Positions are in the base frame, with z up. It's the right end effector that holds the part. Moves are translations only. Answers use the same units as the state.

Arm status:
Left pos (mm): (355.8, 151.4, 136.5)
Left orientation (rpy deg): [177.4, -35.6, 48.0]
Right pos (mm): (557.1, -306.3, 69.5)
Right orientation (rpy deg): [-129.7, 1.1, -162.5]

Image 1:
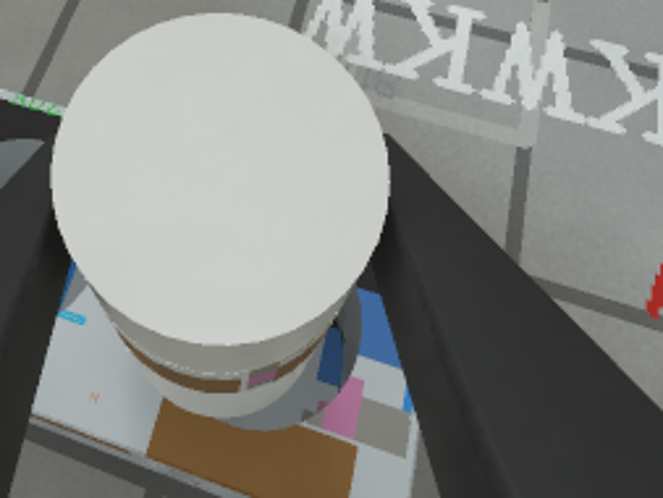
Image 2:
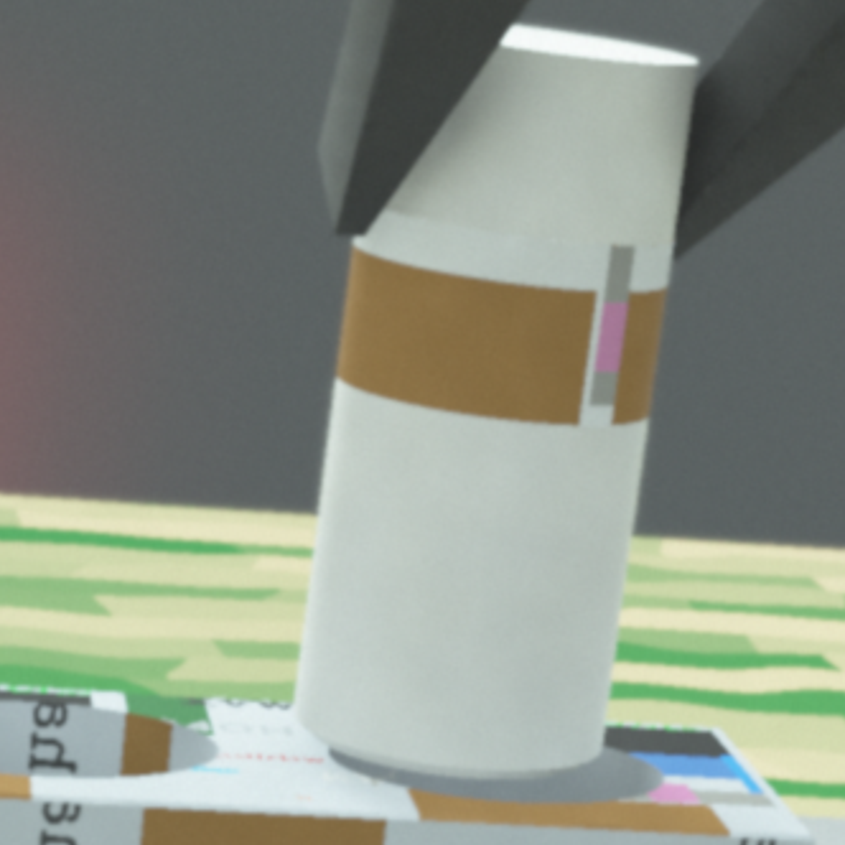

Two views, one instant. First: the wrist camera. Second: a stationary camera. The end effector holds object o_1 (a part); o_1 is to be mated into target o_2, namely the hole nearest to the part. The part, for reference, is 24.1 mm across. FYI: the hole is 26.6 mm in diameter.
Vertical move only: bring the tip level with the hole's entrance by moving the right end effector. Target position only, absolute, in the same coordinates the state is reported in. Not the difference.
(557.1, -306.3, 67.6)

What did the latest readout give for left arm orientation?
[177.4, -35.6, 48.0]
